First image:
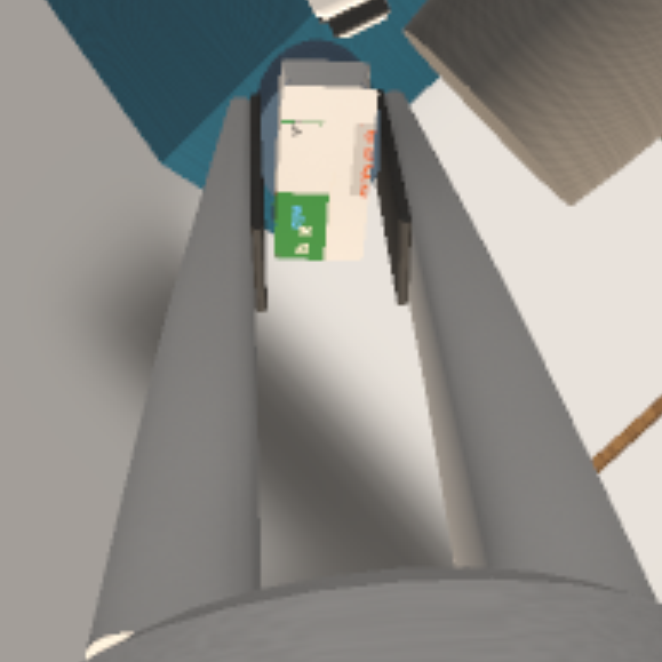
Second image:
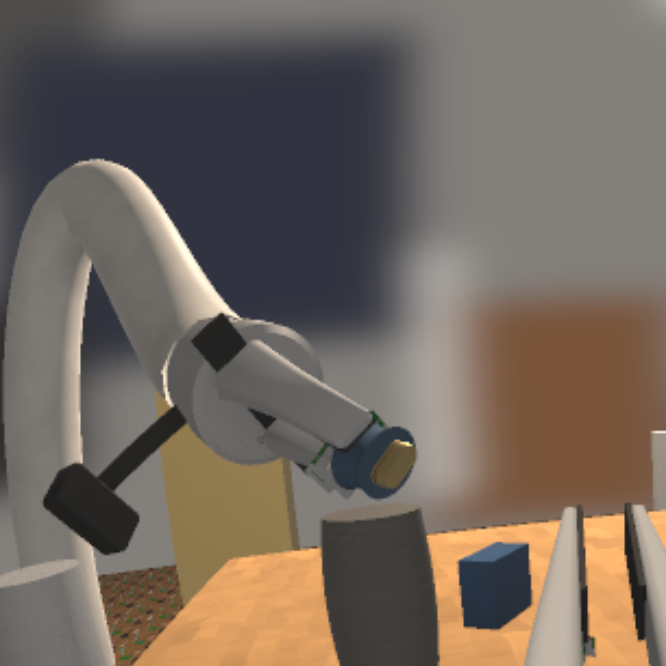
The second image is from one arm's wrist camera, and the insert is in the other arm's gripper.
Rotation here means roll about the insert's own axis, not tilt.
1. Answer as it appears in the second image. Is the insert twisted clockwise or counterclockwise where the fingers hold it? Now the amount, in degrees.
Counterclockwise, 5°
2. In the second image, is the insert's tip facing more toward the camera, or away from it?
Toward
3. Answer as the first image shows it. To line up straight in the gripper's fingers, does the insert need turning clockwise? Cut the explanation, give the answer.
No
